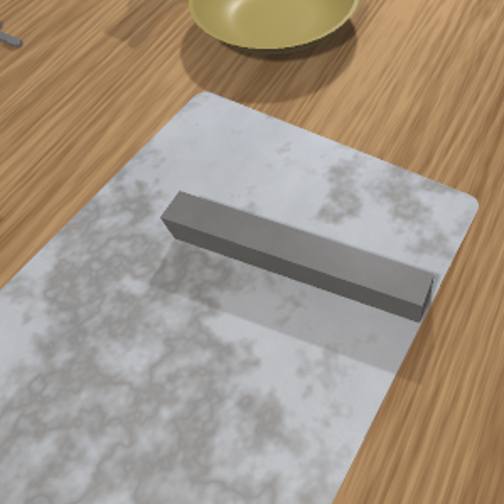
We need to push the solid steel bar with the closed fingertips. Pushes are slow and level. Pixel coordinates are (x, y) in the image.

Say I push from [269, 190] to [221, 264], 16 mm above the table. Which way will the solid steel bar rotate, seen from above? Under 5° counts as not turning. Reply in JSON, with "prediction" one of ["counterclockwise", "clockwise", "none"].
{"prediction": "counterclockwise"}
